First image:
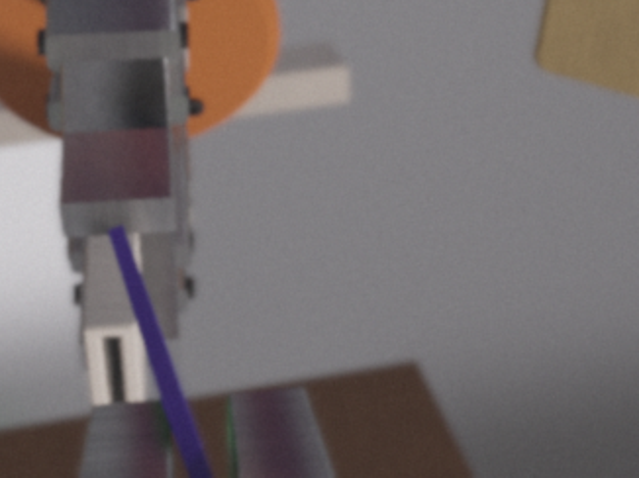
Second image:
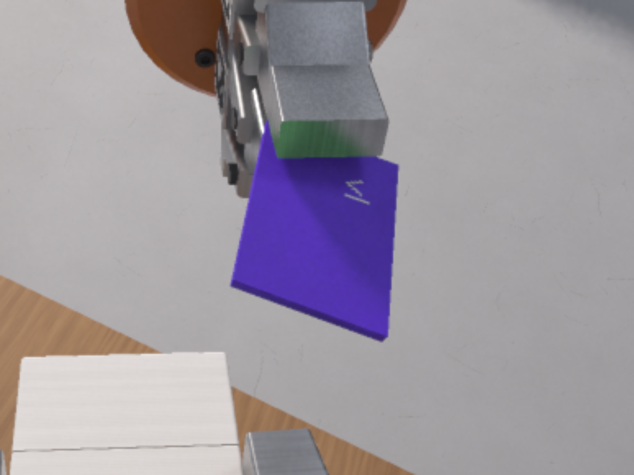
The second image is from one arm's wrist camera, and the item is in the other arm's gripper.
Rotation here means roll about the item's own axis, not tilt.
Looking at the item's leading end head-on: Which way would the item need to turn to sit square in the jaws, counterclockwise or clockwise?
Counterclockwise

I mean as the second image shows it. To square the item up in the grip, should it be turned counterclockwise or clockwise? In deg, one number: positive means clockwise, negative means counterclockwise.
-14
